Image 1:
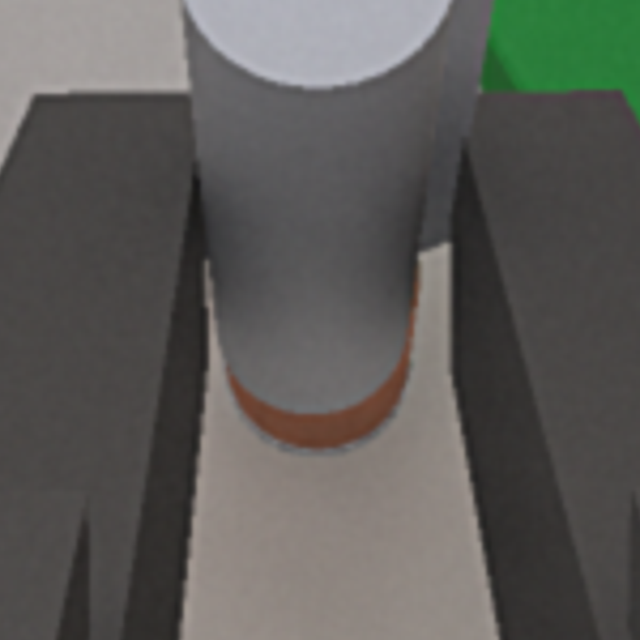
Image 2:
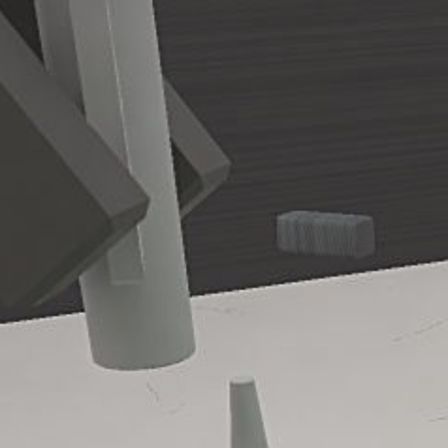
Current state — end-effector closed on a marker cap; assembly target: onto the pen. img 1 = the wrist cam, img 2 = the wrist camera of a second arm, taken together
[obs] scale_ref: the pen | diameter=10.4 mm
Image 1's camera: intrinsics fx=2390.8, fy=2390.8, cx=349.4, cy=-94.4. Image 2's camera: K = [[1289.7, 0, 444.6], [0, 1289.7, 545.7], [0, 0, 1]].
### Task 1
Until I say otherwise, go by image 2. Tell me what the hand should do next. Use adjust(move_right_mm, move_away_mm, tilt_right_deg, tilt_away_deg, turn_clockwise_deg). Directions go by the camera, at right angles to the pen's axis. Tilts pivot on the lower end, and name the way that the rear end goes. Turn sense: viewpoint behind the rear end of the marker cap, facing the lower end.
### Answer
adjust(11.8, -6.3, 0, 0, 0)

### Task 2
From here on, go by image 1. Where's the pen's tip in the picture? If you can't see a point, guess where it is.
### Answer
[322, 149]

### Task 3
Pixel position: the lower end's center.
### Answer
[312, 320]

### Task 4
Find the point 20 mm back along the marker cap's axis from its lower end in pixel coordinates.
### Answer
[313, 221]

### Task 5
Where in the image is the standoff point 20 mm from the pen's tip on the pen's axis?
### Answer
[325, 36]

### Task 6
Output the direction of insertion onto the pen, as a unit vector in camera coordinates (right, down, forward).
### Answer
[-0.02, 0.45, 0.89]

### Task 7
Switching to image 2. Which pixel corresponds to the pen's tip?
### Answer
[241, 379]

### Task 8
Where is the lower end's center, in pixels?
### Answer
[144, 355]

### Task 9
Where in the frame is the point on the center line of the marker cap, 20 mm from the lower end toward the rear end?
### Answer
[122, 199]

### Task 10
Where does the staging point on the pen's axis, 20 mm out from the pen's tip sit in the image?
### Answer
[224, 221]

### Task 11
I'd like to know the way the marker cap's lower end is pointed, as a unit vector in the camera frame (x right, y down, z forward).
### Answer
[0.04, 0.90, 0.43]

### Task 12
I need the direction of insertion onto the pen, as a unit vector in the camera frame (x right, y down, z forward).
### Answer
[0.04, 0.90, 0.43]

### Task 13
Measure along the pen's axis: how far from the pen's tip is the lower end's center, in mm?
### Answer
3 mm

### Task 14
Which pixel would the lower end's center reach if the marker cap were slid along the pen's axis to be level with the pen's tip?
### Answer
[147, 374]

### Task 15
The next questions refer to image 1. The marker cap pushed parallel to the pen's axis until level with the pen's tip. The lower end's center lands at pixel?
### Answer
[311, 331]
